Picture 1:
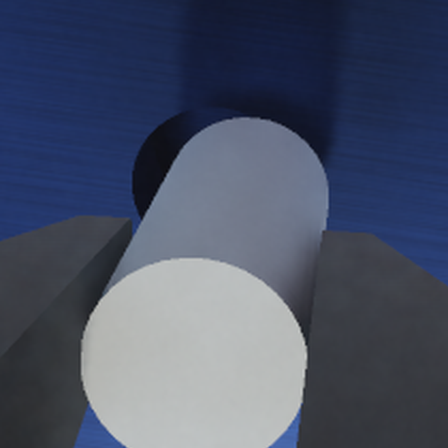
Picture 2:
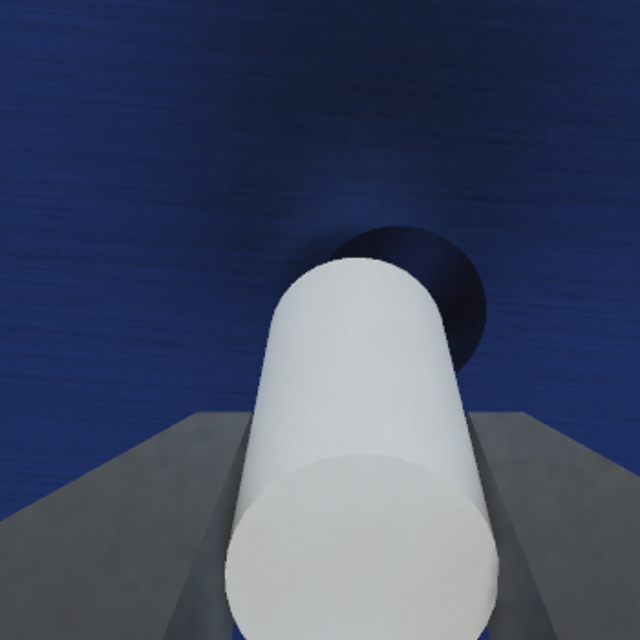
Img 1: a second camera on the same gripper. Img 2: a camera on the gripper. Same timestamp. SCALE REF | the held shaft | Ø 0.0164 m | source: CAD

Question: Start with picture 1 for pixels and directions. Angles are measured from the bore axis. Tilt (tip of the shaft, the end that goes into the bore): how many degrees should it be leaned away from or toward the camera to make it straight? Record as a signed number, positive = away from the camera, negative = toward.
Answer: -2°
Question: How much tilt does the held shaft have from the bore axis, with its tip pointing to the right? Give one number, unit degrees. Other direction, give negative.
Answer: 1
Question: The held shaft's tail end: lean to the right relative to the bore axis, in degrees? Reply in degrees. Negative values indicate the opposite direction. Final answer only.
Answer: -1
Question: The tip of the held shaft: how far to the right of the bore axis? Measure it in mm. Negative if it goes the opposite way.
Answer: 3.7
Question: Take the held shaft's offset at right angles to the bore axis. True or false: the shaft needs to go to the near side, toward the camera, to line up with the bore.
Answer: False
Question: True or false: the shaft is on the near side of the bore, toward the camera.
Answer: True
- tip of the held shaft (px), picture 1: (248, 195)
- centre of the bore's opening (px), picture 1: (213, 186)
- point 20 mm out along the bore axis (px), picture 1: (188, 261)
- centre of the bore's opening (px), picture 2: (398, 311)
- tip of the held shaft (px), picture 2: (356, 341)
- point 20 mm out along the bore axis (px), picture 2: (406, 387)
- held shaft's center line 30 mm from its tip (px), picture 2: (360, 502)
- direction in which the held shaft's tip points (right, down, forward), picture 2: [-0.01, -0.27, 0.96]
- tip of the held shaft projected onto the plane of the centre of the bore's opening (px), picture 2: (357, 323)
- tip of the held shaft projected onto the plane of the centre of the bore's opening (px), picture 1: (252, 178)
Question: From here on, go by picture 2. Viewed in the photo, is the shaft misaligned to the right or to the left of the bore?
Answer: Left
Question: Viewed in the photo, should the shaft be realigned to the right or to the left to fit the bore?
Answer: Right
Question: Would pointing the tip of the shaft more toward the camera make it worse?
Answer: Yes
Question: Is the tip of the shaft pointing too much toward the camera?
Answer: Yes
